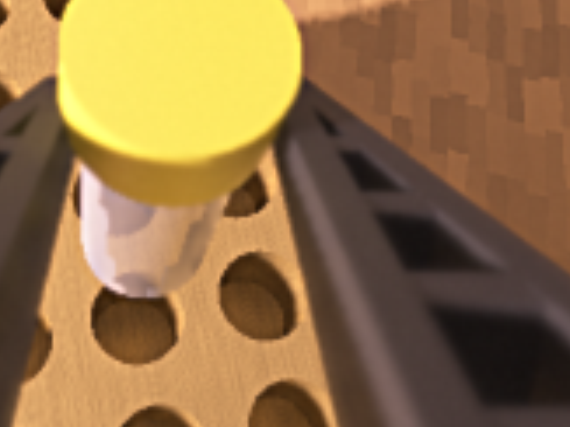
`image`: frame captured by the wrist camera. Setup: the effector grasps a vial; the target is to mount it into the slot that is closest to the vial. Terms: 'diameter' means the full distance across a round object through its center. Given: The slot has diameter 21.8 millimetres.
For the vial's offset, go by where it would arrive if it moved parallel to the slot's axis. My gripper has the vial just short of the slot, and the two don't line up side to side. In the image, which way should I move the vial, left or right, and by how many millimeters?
Right, 1.9 mm
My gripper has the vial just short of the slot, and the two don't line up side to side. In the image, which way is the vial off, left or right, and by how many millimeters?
Left, 1.9 mm
